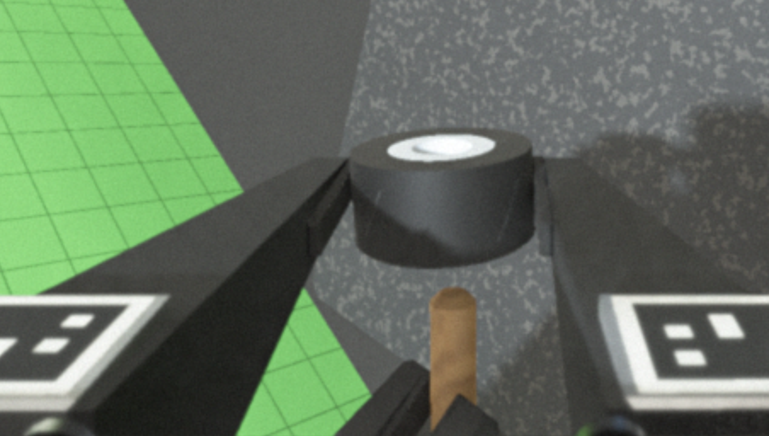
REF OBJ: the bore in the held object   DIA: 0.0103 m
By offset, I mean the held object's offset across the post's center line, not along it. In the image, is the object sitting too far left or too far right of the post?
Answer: Left
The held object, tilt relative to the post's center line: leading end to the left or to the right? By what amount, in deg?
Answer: 2° right
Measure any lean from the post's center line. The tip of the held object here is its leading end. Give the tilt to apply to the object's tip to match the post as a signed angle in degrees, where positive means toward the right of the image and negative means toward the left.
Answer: -2°
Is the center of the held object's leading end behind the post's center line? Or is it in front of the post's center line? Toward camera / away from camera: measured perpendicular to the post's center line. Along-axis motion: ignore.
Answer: behind
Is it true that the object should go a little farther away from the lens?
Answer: No
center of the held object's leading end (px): (446, 236)
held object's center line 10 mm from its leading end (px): (443, 180)
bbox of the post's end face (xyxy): [439, 286, 466, 297]
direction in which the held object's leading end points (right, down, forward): [0.04, 0.99, 0.13]
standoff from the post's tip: 9 mm
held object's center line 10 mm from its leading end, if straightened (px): (445, 179)
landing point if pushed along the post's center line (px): (446, 285)
